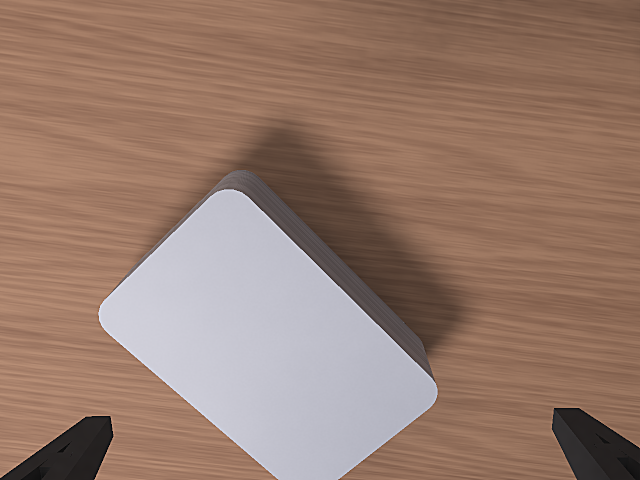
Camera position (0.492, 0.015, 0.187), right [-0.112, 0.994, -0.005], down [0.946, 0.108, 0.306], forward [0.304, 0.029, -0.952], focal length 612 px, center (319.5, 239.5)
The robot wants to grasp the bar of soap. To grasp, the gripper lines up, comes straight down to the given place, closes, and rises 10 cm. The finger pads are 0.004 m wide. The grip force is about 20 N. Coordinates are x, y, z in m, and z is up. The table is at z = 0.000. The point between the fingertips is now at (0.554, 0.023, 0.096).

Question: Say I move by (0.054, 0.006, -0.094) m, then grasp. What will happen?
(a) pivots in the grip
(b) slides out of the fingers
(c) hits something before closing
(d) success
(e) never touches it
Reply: b

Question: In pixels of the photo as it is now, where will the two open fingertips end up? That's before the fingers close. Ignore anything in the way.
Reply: (217, 399) and (437, 395)

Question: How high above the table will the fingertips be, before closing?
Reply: 0.002 m

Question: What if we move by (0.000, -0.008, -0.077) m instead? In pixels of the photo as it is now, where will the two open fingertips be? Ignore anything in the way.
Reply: (171, 266) and (431, 261)

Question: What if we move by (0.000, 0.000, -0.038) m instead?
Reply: (164, 328) and (492, 322)

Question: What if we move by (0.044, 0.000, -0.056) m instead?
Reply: (176, 441) and (445, 436)

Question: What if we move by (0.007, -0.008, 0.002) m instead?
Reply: (60, 462) and (500, 455)

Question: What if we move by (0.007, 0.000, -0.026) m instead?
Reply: (151, 382) and (501, 375)
